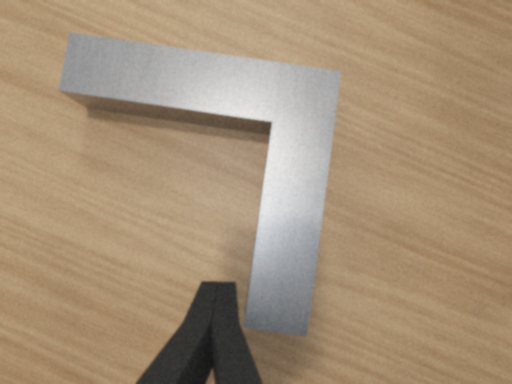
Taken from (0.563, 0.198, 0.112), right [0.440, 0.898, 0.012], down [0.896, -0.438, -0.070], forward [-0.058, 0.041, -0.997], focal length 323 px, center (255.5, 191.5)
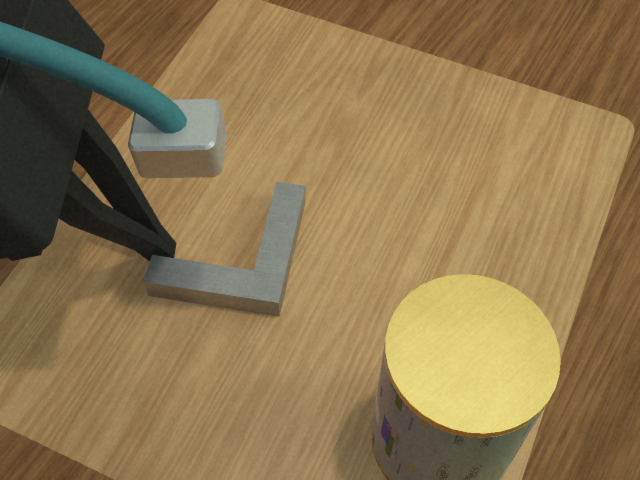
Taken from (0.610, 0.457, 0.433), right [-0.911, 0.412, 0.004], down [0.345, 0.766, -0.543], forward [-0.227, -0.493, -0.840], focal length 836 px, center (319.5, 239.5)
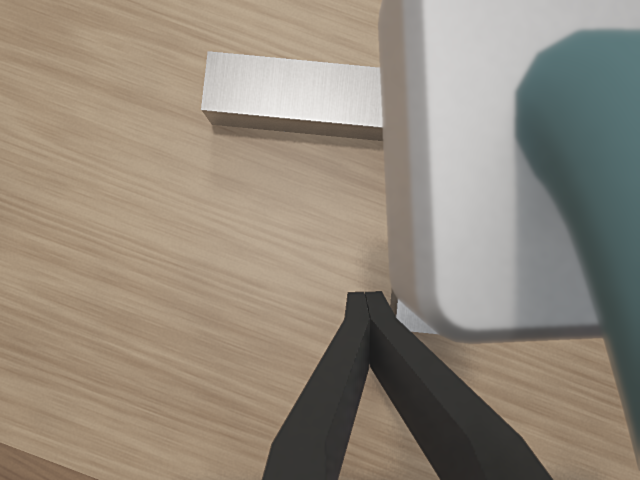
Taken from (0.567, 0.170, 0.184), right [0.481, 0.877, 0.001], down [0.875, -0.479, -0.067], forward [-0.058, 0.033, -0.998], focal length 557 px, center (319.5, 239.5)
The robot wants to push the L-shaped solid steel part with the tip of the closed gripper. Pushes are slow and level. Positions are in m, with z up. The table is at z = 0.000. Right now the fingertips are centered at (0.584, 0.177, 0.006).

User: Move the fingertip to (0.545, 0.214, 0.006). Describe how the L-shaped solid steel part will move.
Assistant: It slides, and turns counterclockwise by about 15° (seen from above).

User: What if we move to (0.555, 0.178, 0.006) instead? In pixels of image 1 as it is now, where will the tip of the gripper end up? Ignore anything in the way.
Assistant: (184, 218)

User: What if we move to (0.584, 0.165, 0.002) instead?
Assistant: (189, 314)

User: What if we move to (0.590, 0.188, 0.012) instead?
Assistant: (258, 309)
